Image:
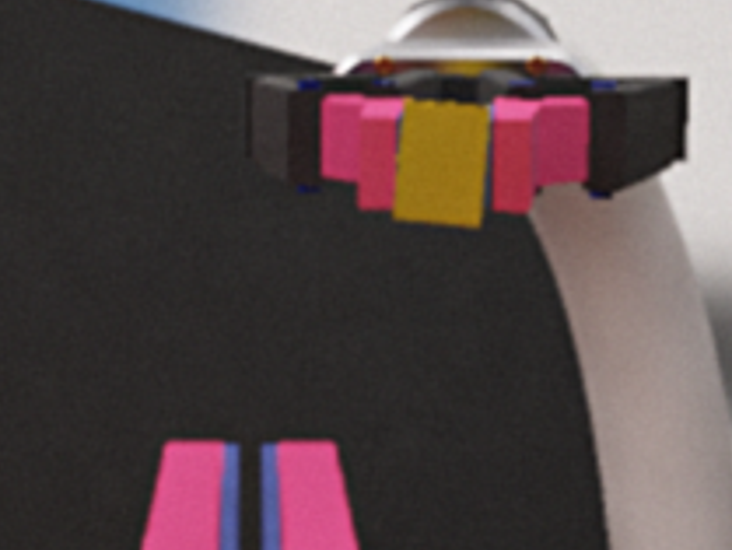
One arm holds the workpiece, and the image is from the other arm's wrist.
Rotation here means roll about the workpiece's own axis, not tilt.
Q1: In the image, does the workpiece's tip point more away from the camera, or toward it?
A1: Toward

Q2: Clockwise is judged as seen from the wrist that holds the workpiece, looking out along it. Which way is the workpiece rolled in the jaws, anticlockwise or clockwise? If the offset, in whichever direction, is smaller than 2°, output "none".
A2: Anticlockwise
